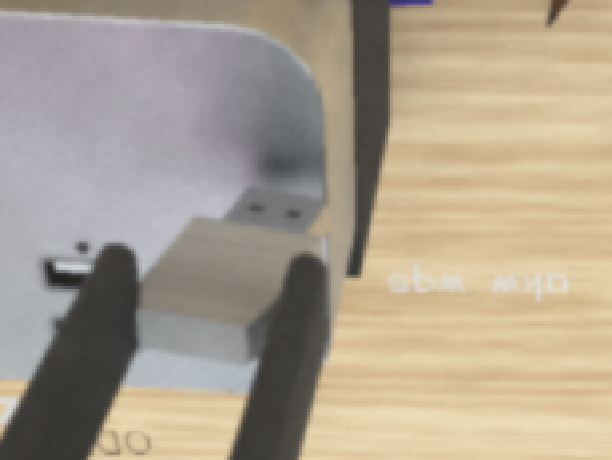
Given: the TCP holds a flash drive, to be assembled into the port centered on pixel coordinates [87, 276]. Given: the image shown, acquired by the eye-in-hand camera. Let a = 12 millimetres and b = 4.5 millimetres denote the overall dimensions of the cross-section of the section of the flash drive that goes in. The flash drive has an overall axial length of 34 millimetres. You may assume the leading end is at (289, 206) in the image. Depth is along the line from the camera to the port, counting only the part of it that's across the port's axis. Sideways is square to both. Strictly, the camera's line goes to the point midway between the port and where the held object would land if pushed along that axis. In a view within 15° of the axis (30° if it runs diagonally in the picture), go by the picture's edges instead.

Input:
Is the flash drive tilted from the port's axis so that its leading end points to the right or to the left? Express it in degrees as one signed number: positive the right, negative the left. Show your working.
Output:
Leading end at (289, 206)
30 mm back along its center line: (205, 319)
If it were straight, that would be at (252, 342)
The difference has a component of 51.9 px to the left
At about 8.35 px/mm, that's 51.9 / 8.35 = 6.2 mm
Its tail end leans asin(6.2 / 30) = 12° that way, so its leading end points to the right
Answer: 12
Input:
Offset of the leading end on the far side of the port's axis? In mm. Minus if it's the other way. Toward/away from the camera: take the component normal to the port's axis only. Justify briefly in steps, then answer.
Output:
Leading end at (289, 206), port at (87, 276)
Gap along the axis ≈ 4.5 mm
Pushed straight in, it lands at (294, 188)
Its miss has a component of 151.8 px nearer to the camera
Scale that way ≈ 5.54 px/mm
Offset = 151.8 / 5.54 = 27.4 mm
Answer: -27.4
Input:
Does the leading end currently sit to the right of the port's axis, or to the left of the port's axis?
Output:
right
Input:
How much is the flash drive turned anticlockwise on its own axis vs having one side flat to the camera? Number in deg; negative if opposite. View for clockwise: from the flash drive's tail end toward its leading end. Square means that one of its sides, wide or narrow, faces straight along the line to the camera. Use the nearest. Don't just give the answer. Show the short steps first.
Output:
Across its leading end, its midline runs from (248, 200) to (331, 213)
Square to the camera, that would run from (253, 180) to (324, 232)
So it's rolled about 33° anticlockwise
Answer: 33
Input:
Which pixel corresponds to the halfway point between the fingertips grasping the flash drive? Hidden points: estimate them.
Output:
(216, 297)
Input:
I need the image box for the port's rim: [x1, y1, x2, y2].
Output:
[43, 260, 131, 292]
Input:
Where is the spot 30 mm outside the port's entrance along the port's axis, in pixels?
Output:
(28, 410)
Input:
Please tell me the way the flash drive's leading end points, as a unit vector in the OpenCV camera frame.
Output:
[0.21, -0.52, 0.83]
